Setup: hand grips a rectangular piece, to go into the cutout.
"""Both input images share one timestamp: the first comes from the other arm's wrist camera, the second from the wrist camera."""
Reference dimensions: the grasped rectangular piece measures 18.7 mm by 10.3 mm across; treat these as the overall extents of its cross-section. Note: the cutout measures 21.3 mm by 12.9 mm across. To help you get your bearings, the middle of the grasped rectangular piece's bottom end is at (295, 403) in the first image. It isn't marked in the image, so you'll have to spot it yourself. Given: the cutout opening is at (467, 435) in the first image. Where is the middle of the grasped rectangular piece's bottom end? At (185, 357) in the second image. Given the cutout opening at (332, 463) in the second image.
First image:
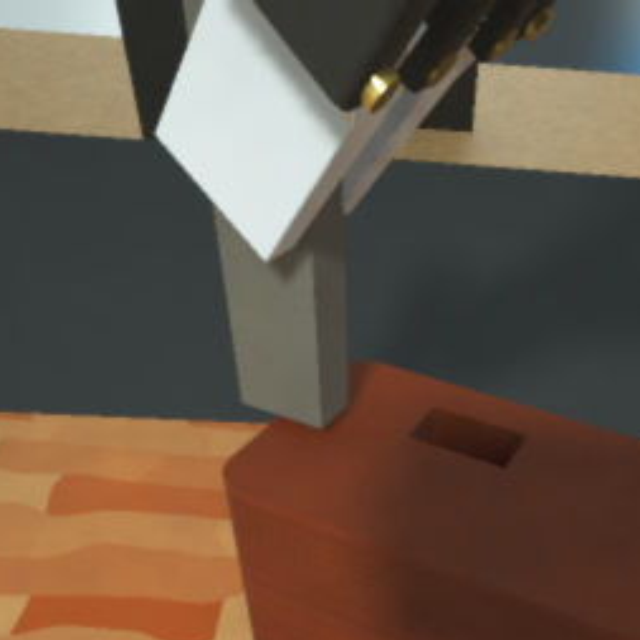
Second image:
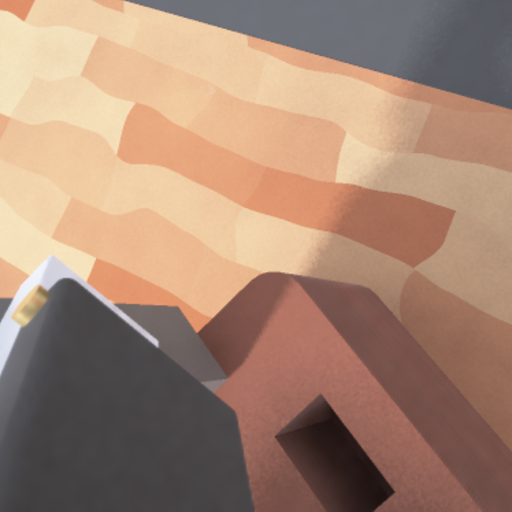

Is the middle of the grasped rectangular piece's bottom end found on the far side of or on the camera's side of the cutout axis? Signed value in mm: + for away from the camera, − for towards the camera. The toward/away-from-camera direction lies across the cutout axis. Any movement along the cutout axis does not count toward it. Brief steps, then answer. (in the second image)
The second image: tip at (185, 357), cutout at (332, 463)
The first image: tip at (295, 403), cutout at (467, 435)
Let g be the gap along the axis, d the offset away from the second image's camera, and s the offset downward in the second image
s ≈ -24.7 mm
In the second image it looks 19.4 mm out along the axis: 0.36 g + 0.91 d + 0.2 s = 19.4
In the first image it looks 2.7 mm out along the axis: 0.83 g - 0.38 d - 0.4 s = 2.7
Solving: g = 3.0 mm, d = 25.5 mm
=> 25.5

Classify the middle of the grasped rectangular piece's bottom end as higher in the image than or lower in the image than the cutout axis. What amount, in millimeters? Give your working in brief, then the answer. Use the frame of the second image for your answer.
Tip at (185, 357), cutout at (332, 463)
Gap along the axis ≈ 2.9 mm
Pushed straight in, it lands at (192, 357)
Its miss has a component of 132.3 px up in the image
Scale that way ≈ 5.36 px/mm
Offset = 132.3 / 5.36 = 24.7 mm
=> Higher, 24.7 mm

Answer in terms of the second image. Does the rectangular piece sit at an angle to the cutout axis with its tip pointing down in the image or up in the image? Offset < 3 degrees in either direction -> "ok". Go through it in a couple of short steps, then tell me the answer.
Tip at (185, 357)
10 mm back along its center line: (160, 359)
If it were straight, that would be at (160, 359)
The difference has a component of 0.0 px up in the image
At about 5.29 px/mm, that's 0.0 / 5.29 = 0.0 mm
Its tail end leans asin(0.0 / 10) = 0° that way
=> ok
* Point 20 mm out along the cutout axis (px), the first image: (479, 342)
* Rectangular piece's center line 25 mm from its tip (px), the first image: (284, 278)
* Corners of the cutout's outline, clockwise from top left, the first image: (434, 406), (527, 435), (505, 468), (406, 436)
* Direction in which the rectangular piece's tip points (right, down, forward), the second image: [0.44, 0.24, 0.86]
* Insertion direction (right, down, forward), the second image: [0.44, 0.24, 0.86]
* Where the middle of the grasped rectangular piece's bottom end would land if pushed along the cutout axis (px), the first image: (296, 416)
